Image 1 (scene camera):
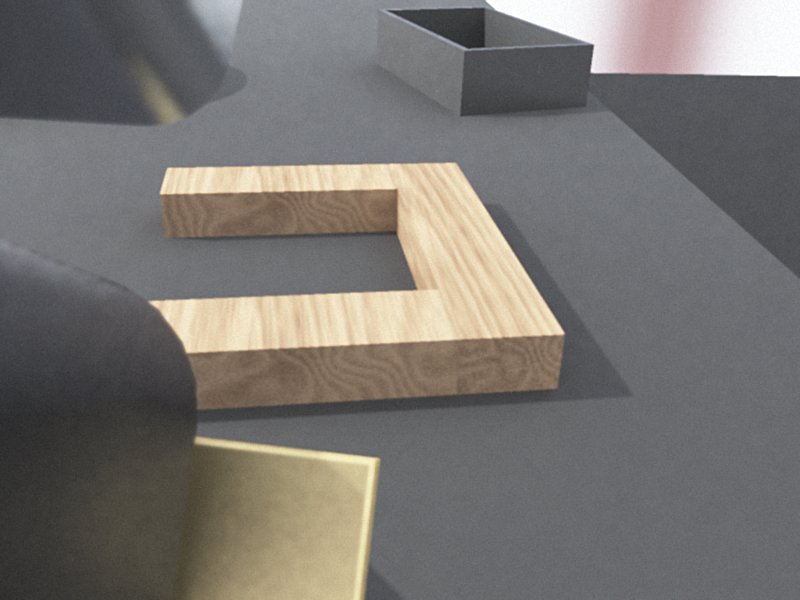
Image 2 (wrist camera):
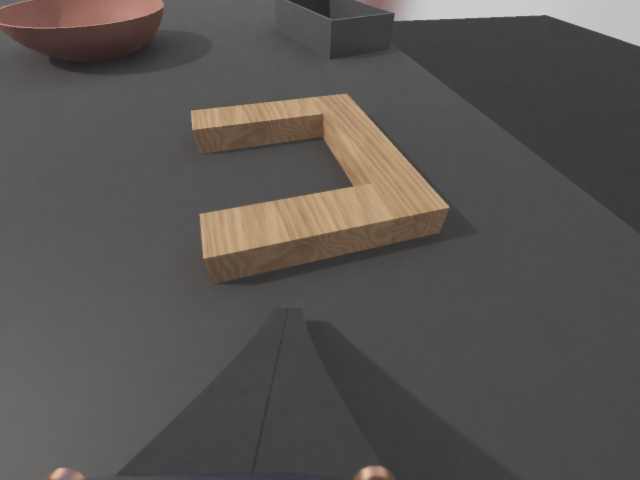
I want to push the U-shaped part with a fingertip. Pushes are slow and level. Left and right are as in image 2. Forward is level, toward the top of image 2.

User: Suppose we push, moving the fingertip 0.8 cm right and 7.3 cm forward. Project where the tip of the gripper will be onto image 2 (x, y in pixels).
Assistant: (312, 205)

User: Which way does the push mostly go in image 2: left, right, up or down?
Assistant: up

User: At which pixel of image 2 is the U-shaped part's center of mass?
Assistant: (316, 160)

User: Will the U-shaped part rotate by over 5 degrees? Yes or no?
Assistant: No
